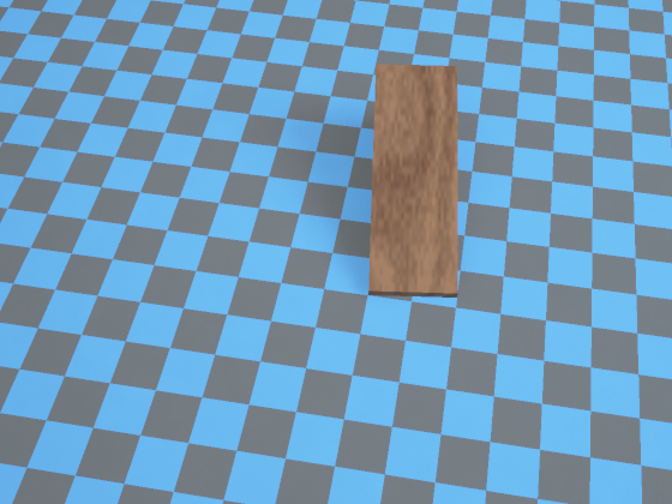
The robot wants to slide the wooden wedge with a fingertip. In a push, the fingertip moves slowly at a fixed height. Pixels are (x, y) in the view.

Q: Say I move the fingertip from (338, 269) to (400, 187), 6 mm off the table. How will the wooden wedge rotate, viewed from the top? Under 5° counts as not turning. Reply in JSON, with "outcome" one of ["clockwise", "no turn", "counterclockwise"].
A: {"outcome": "counterclockwise"}
